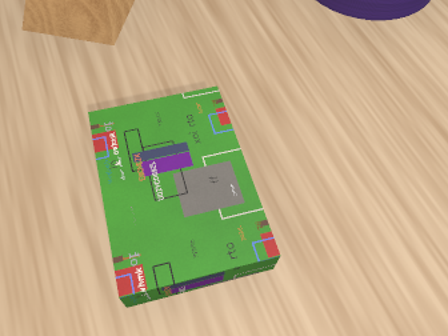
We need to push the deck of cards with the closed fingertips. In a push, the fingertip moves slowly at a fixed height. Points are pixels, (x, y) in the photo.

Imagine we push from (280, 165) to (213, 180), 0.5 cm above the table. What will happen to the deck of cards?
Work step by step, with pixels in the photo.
In the photo, it goes mostly left.
The center of mass is at (176, 186).
The push's line passes through the center of mass.
Pushing left, through the center of mass, slides it with almost no turn.
Answer: It slides along with almost no turn.
